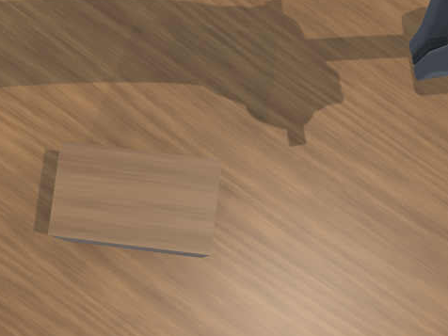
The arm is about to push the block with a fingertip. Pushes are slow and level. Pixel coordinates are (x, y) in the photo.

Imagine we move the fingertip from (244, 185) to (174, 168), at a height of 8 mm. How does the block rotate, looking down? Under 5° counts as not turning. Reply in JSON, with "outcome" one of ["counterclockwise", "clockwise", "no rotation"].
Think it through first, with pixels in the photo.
In the photo, it goes mostly left.
The center of mass is at (137, 204). Projected to the push's height, it's at (138, 208).
The push's line passes above the center of mass.
Pushing left, above the center of mass, turns it counterclockwise.
Answer: {"outcome": "counterclockwise"}
